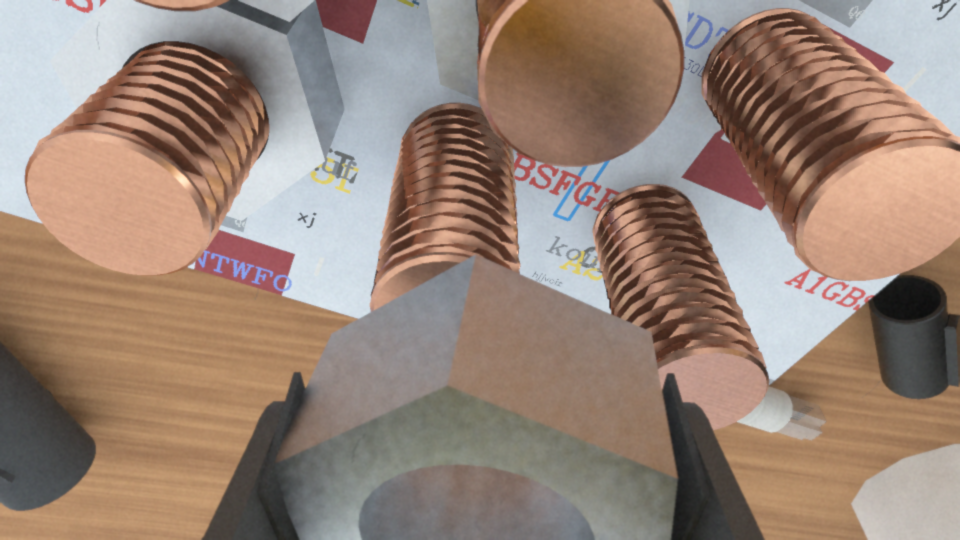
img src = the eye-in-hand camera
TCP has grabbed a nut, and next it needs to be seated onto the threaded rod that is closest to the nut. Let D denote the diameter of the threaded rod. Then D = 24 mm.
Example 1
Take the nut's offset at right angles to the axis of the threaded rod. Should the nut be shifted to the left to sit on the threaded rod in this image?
Yes
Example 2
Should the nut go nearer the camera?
No
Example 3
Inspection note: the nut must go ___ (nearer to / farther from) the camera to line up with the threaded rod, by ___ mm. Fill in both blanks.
Farther from, 1.7 mm
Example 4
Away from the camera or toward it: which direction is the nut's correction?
Away from the camera.
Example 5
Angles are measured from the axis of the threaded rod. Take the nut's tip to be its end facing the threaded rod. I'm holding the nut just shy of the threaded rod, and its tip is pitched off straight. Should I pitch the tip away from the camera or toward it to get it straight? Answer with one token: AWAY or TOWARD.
TOWARD
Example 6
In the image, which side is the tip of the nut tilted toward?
Right
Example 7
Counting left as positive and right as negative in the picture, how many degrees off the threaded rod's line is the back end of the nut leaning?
6°
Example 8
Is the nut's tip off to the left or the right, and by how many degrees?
The right, 6°
